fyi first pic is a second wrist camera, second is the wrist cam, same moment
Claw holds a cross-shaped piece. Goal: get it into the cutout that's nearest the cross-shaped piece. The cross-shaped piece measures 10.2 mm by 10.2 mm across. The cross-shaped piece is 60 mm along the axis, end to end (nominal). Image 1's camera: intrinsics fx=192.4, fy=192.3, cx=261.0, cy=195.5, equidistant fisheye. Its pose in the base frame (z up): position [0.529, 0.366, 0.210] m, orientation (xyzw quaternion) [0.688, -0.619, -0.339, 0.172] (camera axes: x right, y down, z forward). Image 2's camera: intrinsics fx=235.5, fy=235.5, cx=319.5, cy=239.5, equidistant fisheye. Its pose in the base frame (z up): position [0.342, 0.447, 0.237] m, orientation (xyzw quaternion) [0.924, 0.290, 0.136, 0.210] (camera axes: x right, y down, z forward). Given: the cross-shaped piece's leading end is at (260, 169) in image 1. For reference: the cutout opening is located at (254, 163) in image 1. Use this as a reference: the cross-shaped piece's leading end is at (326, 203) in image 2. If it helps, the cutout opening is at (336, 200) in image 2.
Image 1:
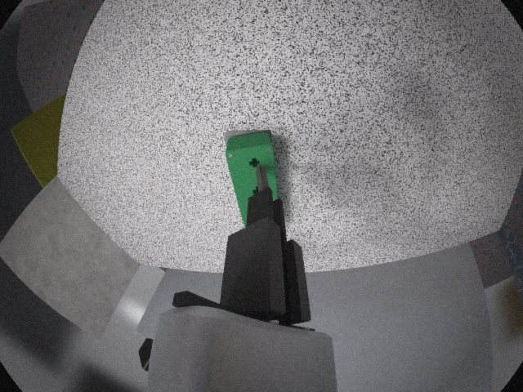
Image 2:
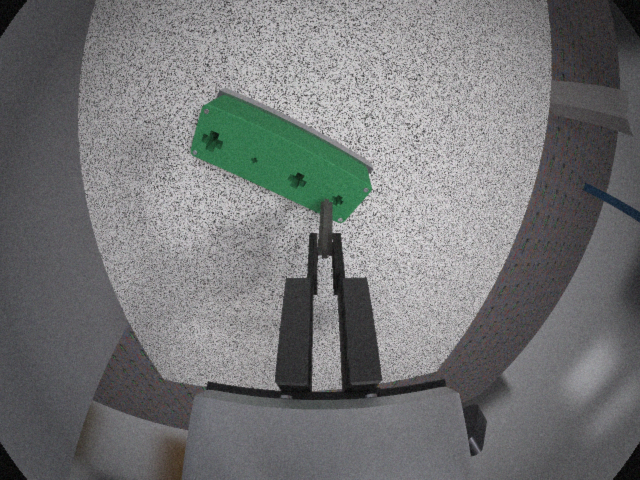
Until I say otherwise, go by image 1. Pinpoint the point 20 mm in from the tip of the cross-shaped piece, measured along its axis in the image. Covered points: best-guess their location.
(262, 179)

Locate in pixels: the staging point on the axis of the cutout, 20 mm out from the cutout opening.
(255, 173)

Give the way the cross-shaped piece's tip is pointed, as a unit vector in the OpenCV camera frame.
[-0.09, -0.64, 0.76]

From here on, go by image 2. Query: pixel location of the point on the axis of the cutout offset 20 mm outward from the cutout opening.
(337, 215)

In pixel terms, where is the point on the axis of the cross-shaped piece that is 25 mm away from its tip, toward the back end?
(326, 221)

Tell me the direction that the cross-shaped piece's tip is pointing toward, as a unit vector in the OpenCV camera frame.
[0.05, -0.71, 0.70]

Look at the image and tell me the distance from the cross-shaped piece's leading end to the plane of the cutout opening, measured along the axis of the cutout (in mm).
2.9

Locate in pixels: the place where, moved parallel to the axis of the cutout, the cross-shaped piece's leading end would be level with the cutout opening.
(326, 201)

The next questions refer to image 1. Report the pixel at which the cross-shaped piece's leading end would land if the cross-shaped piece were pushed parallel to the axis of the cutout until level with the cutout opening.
(260, 167)

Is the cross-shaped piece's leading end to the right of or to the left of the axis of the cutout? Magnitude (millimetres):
5.3 mm right

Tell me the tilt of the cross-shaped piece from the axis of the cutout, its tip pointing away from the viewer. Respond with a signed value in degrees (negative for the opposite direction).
0

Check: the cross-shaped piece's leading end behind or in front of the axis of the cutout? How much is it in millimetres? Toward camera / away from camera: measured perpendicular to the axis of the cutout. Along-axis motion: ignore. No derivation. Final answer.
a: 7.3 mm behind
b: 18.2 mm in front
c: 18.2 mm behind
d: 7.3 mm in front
a

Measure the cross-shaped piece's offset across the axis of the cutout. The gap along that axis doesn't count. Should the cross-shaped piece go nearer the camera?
Yes

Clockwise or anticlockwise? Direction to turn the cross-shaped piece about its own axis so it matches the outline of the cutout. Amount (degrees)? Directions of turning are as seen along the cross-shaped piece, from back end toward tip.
30° clockwise

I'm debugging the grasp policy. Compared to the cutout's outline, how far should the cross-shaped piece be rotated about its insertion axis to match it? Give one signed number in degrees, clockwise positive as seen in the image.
30°
